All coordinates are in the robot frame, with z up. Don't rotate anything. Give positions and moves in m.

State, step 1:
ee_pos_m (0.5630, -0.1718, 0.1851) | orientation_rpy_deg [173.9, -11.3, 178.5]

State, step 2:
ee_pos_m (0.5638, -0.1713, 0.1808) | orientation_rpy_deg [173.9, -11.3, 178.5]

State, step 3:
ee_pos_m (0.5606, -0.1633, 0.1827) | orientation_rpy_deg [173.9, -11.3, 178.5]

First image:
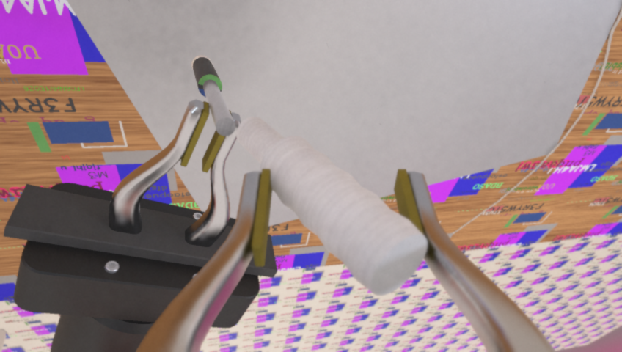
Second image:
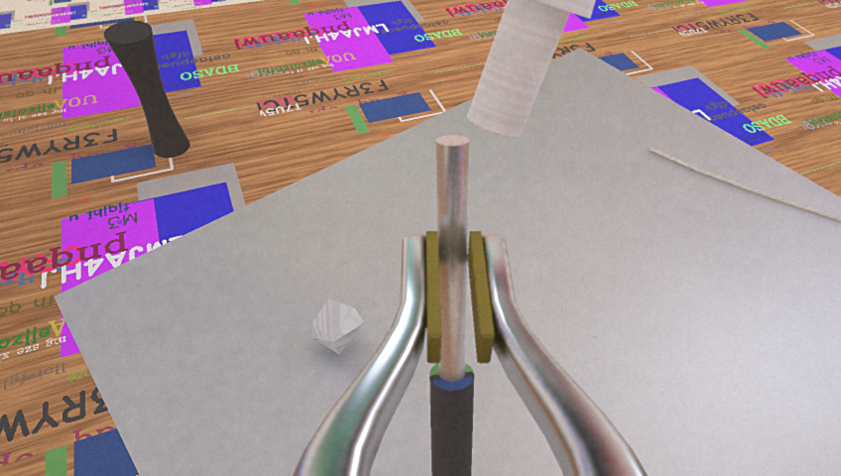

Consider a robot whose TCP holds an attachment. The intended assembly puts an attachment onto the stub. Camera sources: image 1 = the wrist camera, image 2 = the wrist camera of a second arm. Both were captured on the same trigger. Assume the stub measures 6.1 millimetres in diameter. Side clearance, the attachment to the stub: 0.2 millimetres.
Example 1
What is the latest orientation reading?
[173.9, -11.3, 178.5]
